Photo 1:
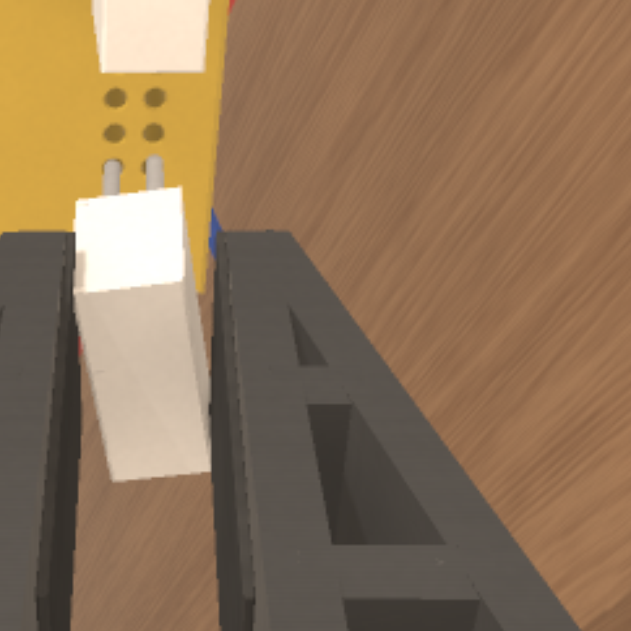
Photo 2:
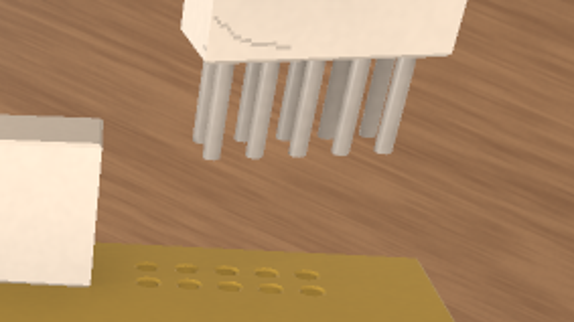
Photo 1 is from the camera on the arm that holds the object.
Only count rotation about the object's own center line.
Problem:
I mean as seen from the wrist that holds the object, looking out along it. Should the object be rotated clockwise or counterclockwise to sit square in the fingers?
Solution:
clockwise
